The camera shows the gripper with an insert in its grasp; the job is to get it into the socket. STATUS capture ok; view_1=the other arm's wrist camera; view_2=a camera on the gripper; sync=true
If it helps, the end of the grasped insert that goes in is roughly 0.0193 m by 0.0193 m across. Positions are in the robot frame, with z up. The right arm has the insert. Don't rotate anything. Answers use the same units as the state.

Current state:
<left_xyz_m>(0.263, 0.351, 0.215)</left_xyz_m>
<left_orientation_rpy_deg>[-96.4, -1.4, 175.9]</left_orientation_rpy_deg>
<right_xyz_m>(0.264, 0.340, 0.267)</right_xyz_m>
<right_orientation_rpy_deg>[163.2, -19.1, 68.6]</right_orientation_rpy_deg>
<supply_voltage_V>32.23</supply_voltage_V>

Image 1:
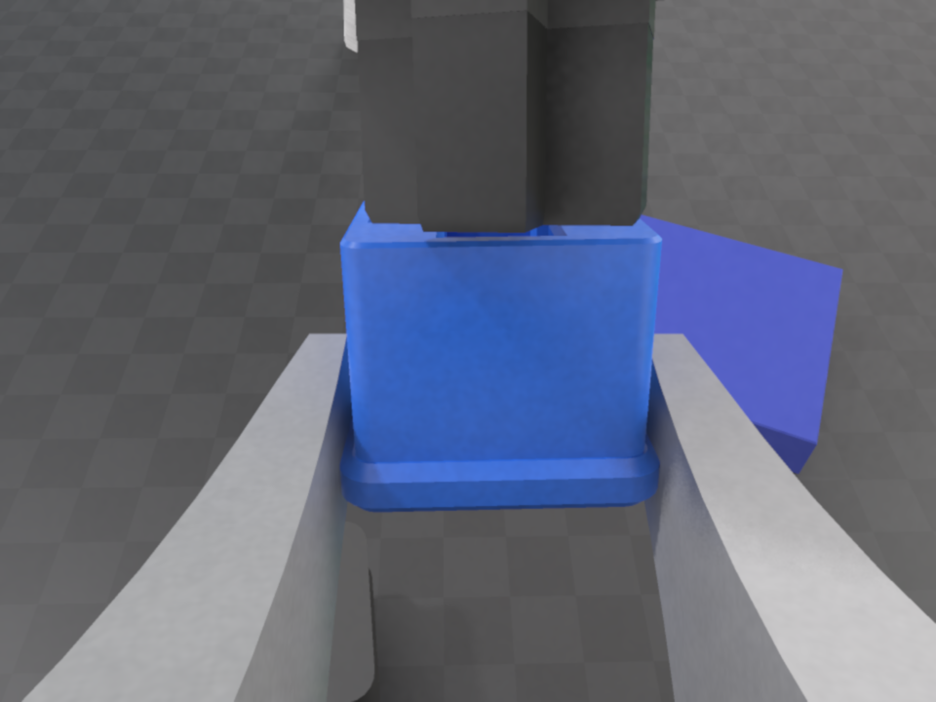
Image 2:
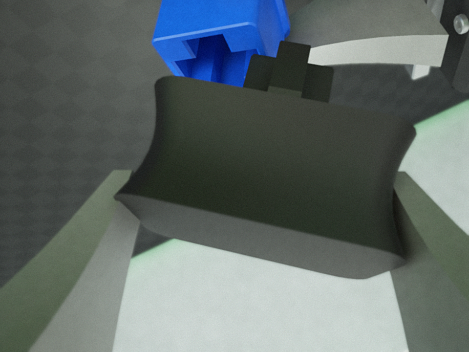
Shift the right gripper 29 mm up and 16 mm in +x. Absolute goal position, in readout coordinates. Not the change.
(0.280, 0.340, 0.296)
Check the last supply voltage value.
32.23 V
